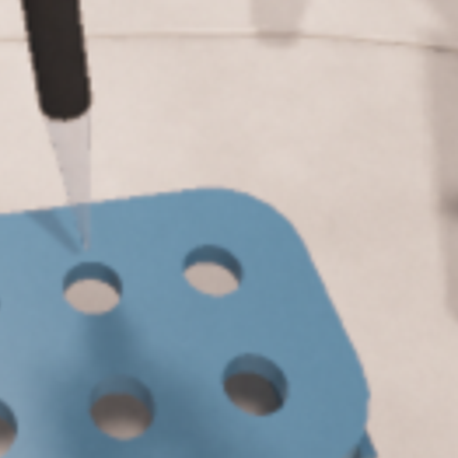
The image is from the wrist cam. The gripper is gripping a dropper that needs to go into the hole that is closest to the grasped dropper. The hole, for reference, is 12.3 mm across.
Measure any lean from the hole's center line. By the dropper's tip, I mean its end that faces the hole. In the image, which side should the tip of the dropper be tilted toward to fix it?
Left
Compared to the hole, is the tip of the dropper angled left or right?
Right.
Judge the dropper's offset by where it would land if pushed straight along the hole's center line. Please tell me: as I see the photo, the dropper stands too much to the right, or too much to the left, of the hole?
Too much to the left
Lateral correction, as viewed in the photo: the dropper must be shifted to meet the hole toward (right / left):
Right
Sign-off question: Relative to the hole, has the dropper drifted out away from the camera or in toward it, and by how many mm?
Out away from the camera, 4.9 mm
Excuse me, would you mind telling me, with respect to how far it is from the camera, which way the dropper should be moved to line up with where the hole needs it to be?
Nearer the camera
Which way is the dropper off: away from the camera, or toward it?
away
